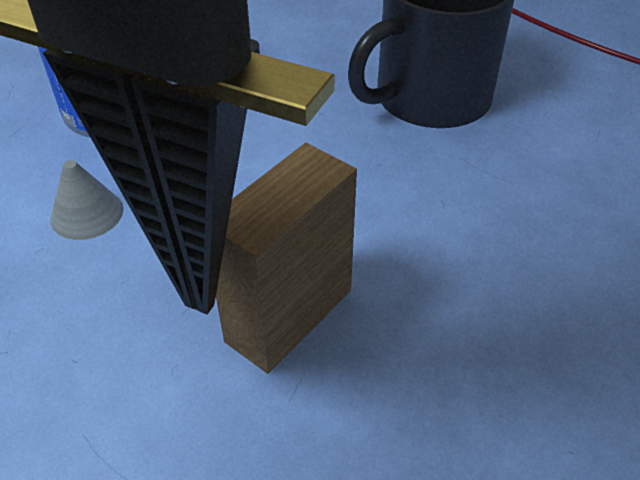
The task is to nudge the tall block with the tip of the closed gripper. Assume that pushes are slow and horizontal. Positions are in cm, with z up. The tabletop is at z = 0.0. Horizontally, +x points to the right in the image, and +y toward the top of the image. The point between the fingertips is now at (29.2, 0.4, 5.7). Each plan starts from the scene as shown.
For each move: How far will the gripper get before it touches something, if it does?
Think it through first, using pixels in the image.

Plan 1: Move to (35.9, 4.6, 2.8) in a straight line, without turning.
Path of the gripper's tip: (199, 305) to (360, 272)
Height above the table: 5.7 cm to 2.8 cm
After 1.3 cm, a finger hits the tall block at (252, 252).
Answer: About 1.3 cm

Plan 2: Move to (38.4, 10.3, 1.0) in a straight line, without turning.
Path of the gripper's tip: (199, 305) to (399, 214)
Height above the table: 5.7 cm to 1.0 cm
After 1.2 cm, a finger hits the tall block at (245, 248).
Answer: About 1.2 cm
